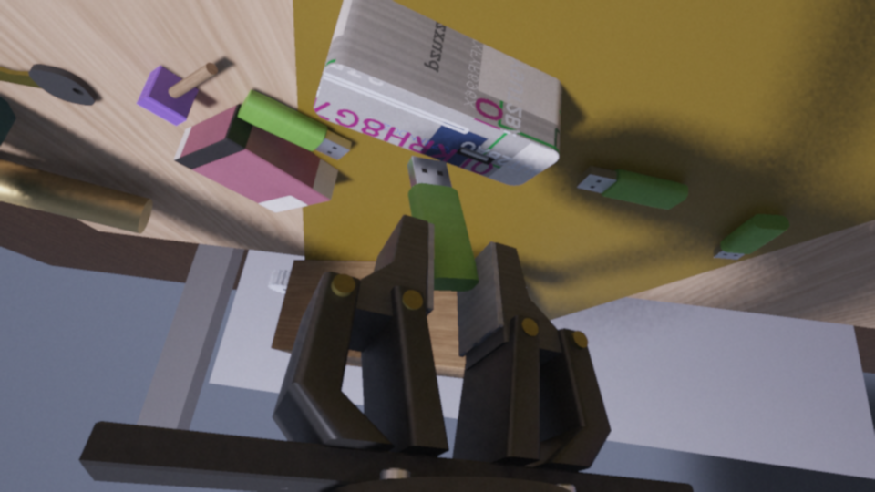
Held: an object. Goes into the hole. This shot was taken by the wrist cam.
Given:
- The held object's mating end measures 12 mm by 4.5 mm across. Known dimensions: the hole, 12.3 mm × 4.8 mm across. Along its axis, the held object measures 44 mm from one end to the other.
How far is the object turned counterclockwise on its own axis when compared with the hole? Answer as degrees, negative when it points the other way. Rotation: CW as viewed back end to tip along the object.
0
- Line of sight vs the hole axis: 58 degrees
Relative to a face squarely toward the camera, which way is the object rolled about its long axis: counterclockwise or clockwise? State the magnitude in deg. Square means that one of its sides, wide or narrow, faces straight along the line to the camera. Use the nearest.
Clockwise, 31 degrees
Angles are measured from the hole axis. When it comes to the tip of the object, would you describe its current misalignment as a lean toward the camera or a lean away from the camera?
Away
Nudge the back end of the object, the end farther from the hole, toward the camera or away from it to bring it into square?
Away from it
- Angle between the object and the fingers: 11 degrees
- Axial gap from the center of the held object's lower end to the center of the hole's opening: 4.9 mm
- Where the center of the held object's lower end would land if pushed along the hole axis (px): (428, 150)
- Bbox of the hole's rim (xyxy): [455, 146, 495, 165]
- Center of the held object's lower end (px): (426, 163)
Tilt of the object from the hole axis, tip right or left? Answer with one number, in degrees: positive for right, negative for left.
-17
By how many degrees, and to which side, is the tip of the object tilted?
17° to the left
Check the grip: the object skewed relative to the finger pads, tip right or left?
Left
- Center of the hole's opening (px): (475, 156)
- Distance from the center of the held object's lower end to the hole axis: 15.2 mm
